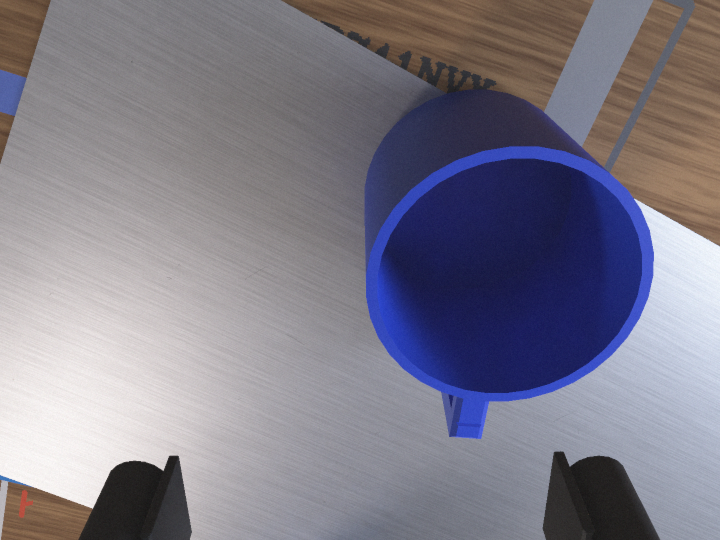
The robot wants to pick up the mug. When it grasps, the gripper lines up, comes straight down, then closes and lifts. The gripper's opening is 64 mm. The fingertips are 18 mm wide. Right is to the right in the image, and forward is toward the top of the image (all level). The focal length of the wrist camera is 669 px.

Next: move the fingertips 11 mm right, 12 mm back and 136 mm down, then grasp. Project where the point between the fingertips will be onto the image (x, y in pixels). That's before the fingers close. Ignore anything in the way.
[391, 241]

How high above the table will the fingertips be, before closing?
35 mm

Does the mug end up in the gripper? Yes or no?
Yes
